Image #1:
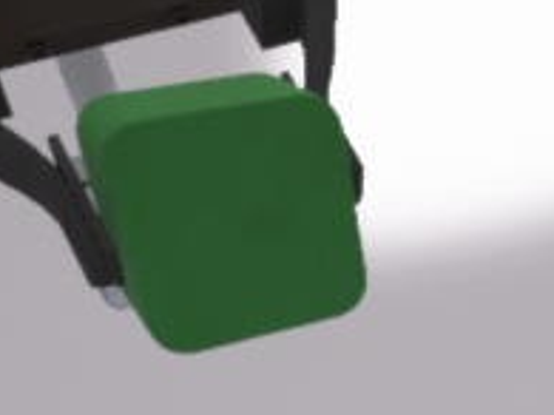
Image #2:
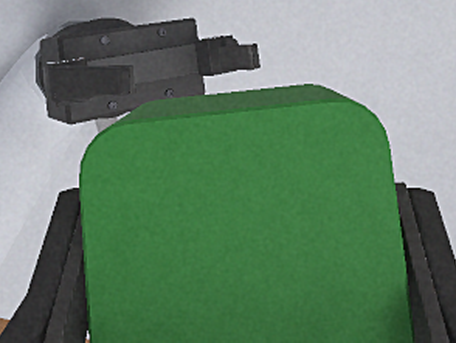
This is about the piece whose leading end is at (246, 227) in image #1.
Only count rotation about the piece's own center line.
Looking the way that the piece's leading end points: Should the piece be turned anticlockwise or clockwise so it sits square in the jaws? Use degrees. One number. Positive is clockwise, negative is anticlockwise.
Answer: 6
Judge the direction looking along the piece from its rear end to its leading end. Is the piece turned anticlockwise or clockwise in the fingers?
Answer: anticlockwise
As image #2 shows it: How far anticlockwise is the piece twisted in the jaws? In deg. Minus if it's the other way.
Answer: 6
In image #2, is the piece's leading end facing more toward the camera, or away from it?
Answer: away
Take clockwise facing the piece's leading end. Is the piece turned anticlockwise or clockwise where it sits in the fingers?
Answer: clockwise
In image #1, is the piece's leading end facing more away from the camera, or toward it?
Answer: toward
